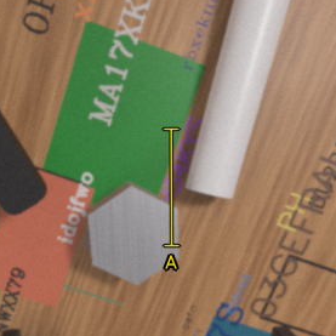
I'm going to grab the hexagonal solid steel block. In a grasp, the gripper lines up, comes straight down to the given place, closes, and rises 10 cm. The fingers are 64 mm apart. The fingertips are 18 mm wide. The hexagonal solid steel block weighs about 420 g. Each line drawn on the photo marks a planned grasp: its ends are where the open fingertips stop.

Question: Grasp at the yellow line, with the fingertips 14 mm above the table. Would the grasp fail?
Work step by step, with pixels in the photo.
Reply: Open fingertips: (171, 129) and (171, 245)
Way in: a finger hits the hexagonal solid steel block at (160, 253).
Answer: Yes.
